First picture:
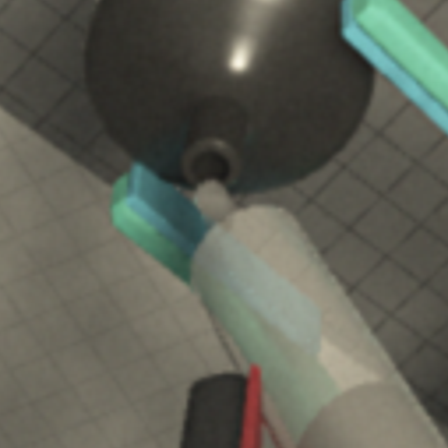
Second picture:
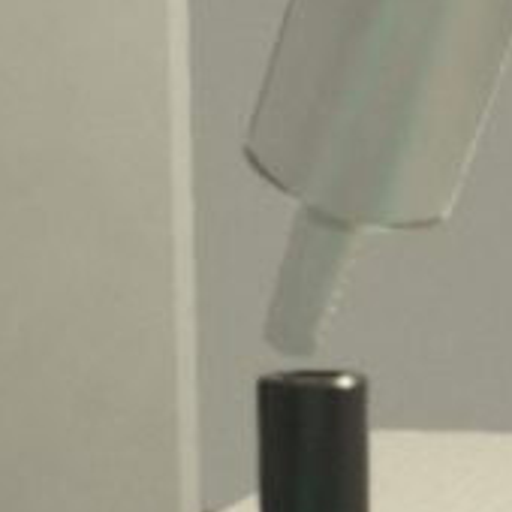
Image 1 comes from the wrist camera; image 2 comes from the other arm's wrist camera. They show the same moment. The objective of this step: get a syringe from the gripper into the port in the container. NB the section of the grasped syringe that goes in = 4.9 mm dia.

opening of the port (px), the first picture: (210, 167)
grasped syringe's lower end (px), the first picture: (208, 193)
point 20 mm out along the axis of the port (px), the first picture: (191, 270)
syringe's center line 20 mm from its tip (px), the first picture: (269, 294)
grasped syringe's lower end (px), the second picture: (289, 342)
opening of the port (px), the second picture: (312, 374)
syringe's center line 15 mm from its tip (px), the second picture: (355, 150)
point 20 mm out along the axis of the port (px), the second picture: (308, 87)
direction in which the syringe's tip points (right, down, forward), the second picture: [-0.31, 0.81, 0.50]
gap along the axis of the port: 2.4 mm
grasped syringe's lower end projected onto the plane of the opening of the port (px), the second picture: (290, 377)
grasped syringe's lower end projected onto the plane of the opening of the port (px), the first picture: (210, 182)
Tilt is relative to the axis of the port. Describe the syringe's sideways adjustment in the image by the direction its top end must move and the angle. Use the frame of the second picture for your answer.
Left, 18°
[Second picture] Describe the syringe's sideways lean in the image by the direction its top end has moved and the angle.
Right, 18°
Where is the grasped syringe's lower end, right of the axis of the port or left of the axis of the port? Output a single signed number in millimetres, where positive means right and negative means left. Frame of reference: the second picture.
-1.6
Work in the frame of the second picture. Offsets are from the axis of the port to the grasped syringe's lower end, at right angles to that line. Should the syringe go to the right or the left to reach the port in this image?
The right
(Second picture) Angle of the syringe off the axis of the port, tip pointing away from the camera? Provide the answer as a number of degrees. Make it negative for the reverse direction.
+21
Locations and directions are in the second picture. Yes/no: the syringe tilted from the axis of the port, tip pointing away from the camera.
yes
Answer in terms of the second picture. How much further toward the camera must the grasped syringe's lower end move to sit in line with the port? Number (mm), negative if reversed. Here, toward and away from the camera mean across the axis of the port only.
-1.6
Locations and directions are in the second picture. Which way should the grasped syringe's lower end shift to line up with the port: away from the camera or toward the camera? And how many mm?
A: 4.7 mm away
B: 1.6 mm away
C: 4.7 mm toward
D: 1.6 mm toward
B
